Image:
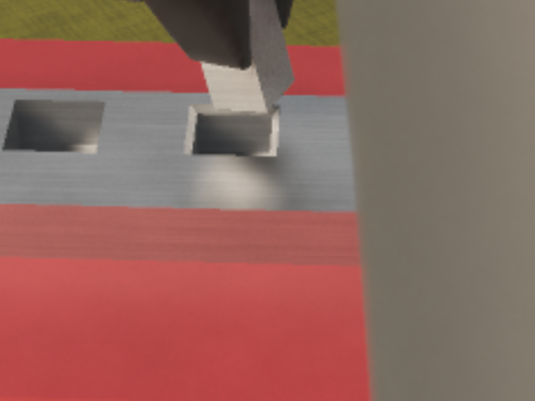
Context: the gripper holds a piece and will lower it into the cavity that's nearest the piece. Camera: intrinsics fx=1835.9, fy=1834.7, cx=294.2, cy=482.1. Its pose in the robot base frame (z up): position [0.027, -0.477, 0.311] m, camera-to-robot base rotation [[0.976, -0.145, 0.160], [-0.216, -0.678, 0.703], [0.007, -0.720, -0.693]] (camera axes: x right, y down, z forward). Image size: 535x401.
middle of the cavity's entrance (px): x=232, y=129
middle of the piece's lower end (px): x=255, y=96
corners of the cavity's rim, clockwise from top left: x=196, y=107, x=272, y=109, x=269, y=152, x=191, y=150
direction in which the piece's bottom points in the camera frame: [0.22, 0.75, 0.62]
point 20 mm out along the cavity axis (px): x=231, y=67
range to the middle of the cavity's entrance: 52.9 cm
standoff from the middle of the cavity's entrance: 9.6 mm
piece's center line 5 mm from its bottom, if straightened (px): x=255, y=81
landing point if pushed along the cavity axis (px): x=255, y=126
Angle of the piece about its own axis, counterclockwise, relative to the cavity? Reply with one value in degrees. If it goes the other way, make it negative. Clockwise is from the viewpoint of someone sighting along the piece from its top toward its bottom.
-25.0
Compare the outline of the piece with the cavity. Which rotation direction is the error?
Clockwise
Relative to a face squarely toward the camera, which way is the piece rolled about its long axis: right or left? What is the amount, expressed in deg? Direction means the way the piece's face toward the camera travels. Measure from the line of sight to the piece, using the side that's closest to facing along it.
35.4° left
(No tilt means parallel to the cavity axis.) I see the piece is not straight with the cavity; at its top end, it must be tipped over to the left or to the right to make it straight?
It must be tipped to the right.
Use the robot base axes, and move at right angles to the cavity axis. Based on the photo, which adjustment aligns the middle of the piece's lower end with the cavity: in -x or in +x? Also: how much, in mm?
6.8 mm -x
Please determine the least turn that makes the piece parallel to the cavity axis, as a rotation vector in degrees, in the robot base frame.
[7, 12, 0]
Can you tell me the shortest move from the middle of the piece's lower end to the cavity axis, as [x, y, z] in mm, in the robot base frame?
[-6.8, -0.5, 0.0]
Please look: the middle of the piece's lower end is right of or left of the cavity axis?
right
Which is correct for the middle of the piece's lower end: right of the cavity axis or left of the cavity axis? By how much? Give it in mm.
6.5 mm right
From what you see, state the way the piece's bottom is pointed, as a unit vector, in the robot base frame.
[0.21, -0.12, -0.97]
